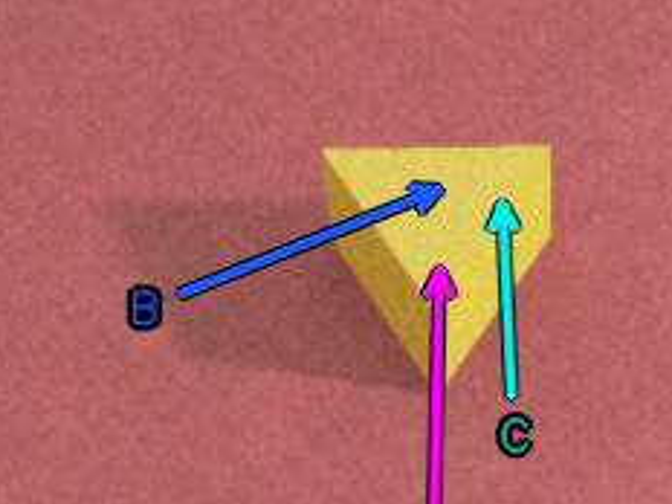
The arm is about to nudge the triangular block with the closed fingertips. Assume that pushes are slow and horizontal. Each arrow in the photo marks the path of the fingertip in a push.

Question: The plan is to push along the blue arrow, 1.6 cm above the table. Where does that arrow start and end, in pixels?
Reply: From (181, 293) to (438, 190)

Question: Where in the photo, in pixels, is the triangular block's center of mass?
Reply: (437, 243)

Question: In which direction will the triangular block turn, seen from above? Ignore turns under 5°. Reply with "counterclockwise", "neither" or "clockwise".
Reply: clockwise
